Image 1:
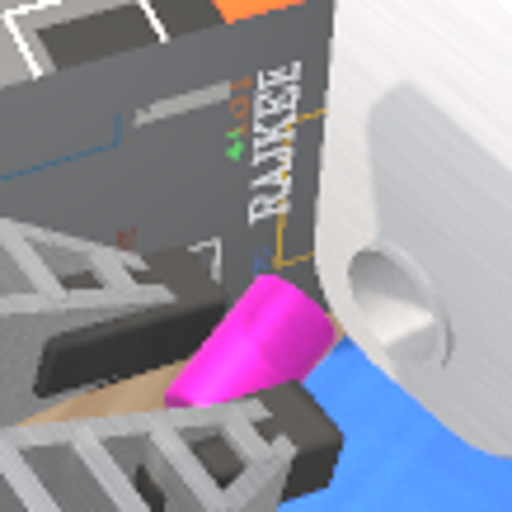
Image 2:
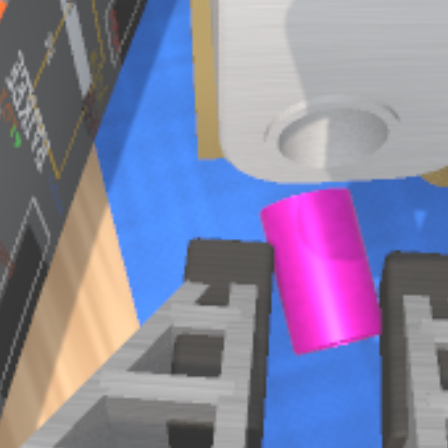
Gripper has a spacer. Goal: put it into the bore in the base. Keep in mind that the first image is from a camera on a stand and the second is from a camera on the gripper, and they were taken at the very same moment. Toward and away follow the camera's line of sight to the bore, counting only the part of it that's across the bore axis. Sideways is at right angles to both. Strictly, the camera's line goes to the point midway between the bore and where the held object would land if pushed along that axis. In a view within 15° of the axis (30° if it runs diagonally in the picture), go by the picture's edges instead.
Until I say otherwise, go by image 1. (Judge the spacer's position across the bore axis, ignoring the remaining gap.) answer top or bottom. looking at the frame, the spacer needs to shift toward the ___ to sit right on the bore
bottom
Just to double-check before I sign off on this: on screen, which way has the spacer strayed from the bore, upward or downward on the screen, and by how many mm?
Upward, 6 mm
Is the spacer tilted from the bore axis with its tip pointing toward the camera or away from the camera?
toward
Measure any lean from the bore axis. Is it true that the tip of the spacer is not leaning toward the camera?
No
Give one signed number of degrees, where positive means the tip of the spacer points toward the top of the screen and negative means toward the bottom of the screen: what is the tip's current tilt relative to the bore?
16
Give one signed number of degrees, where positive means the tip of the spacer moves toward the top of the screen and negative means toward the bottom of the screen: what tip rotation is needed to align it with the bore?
-16
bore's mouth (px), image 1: (392, 305)
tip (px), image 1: (296, 308)
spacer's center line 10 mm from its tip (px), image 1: (244, 374)
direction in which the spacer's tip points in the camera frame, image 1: [0.61, -0.66, 0.44]
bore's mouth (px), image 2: (333, 139)
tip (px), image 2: (304, 202)
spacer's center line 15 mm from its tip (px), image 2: (334, 320)
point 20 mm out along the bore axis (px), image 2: (352, 277)
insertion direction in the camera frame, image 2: [-0.09, -0.91, 0.40]
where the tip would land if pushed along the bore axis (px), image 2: (295, 129)
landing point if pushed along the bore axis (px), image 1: (363, 263)
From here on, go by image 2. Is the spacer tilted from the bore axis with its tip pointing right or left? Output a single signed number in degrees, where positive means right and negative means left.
-7
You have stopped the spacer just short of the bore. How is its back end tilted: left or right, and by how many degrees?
Right, 7°
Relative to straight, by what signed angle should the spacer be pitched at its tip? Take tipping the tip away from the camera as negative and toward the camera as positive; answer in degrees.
-17°
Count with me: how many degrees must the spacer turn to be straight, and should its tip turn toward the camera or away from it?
17 degrees, away from the camera.
